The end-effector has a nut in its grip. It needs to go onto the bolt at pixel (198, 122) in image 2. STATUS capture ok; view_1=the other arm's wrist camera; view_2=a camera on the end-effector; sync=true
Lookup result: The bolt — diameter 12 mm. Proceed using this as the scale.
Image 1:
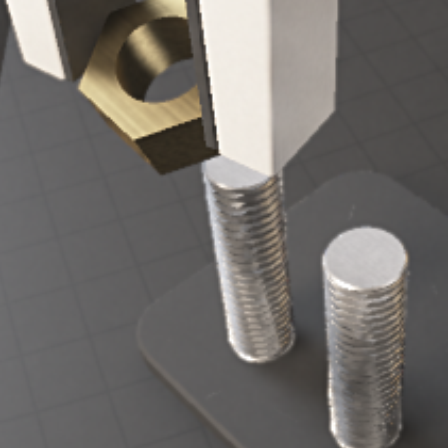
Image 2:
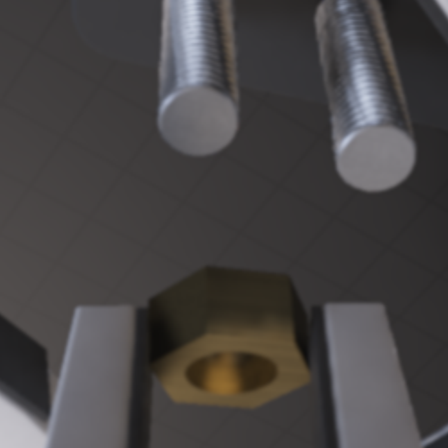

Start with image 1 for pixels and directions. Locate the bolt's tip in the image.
(241, 161)
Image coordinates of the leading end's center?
(188, 99)
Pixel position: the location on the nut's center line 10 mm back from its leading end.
(163, 59)
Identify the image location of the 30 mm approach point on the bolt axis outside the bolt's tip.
(222, 4)
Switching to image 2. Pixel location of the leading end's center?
(229, 305)
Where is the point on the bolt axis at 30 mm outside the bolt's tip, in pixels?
(197, 248)
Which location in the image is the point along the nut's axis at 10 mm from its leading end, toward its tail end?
(231, 372)
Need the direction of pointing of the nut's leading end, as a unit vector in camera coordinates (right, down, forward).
[-0.03, -0.86, 0.50]
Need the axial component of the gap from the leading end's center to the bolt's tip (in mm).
25.0 mm
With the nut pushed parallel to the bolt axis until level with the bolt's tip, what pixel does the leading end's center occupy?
(226, 199)
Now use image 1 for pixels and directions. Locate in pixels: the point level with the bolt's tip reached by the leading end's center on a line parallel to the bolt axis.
(208, 227)
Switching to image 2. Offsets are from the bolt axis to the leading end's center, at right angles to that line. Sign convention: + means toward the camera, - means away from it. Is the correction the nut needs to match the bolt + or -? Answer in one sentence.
The correction is +.
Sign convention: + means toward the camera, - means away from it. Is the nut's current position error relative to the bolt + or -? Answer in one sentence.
The error is -.
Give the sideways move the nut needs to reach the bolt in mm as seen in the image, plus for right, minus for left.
-4.0 mm
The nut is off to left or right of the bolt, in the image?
Right
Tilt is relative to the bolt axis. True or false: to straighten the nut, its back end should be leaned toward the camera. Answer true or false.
true
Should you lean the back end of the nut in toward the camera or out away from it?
toward
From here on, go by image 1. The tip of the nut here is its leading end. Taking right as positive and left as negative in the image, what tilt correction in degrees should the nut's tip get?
-13°
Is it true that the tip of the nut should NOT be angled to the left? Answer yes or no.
no
